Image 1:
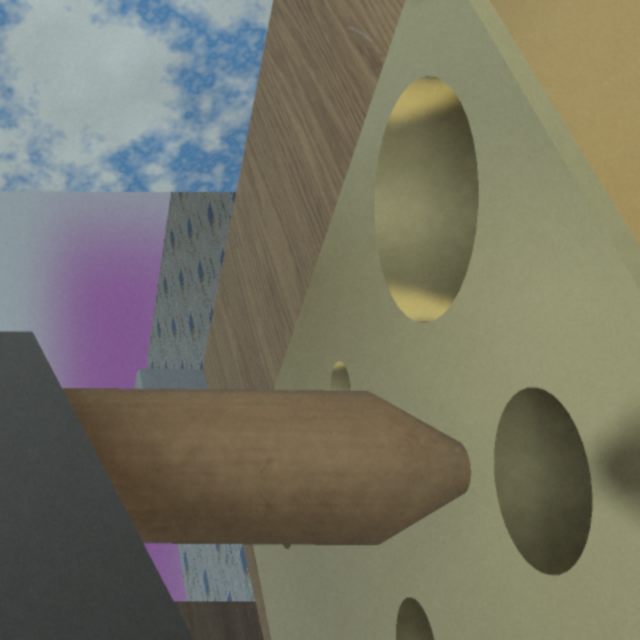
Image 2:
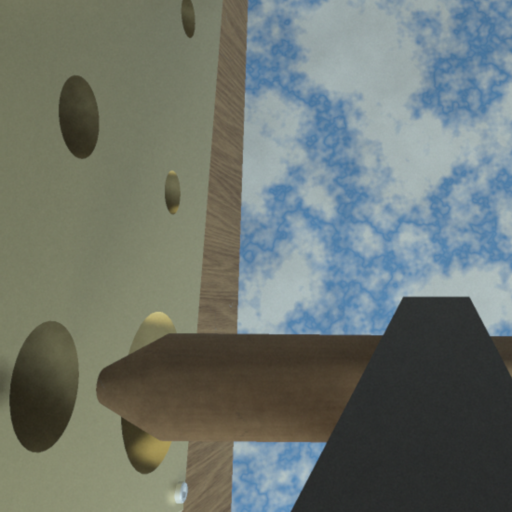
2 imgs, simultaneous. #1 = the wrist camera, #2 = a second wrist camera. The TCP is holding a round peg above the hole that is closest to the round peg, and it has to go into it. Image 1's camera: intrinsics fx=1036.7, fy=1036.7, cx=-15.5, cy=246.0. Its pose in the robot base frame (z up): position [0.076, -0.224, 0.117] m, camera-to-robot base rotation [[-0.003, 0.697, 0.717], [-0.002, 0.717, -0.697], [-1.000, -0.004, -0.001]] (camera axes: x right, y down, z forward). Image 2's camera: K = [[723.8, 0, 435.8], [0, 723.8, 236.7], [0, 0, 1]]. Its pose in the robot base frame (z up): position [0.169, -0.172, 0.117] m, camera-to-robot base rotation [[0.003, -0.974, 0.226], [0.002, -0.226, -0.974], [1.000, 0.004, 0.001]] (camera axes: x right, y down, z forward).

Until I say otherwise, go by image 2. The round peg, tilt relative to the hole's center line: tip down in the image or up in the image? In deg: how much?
0°
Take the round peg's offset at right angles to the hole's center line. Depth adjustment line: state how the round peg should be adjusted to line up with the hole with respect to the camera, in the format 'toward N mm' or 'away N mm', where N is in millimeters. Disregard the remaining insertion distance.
toward 1 mm
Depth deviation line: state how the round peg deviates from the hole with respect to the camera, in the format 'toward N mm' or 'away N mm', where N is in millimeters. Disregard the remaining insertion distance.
away 1 mm
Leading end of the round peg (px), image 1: [458, 467]
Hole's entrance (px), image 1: [538, 479]
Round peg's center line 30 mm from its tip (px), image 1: [176, 465]
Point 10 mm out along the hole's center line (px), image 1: [443, 479]
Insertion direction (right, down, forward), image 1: [1.00, 0.00, 0.00]
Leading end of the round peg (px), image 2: [104, 385]
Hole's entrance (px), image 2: [47, 385]
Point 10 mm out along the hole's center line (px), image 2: [114, 385]
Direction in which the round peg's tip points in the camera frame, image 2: [-1.00, -0.01, 0.00]
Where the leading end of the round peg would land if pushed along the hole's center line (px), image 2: [52, 385]
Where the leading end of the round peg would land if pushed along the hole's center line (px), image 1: [533, 468]
